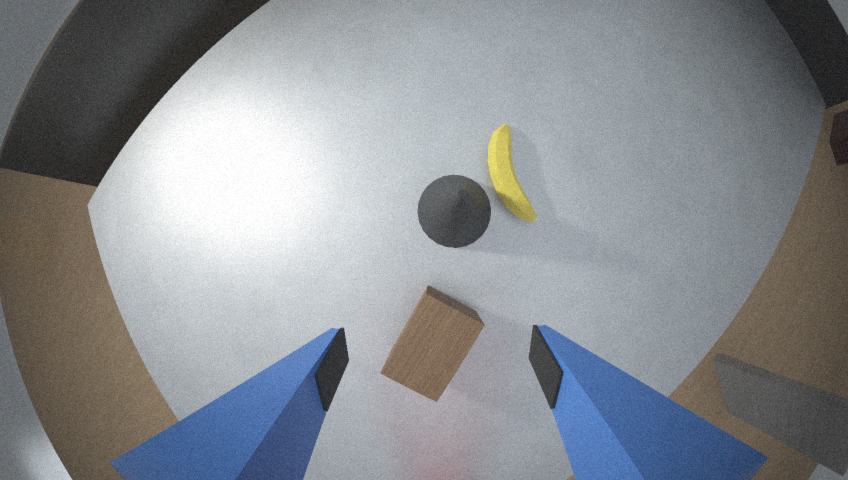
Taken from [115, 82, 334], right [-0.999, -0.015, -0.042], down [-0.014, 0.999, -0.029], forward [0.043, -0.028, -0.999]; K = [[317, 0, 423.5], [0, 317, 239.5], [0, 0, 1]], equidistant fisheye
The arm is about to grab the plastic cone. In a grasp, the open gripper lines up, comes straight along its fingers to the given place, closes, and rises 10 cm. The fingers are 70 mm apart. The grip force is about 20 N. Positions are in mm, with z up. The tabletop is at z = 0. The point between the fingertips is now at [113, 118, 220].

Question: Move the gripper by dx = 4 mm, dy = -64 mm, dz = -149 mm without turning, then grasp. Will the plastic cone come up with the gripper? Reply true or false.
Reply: false

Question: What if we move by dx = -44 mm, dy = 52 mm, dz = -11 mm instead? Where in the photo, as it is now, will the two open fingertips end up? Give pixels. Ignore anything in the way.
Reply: [456, 445] and [597, 428]

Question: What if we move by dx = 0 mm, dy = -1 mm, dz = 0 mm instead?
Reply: [346, 340] and [530, 338]
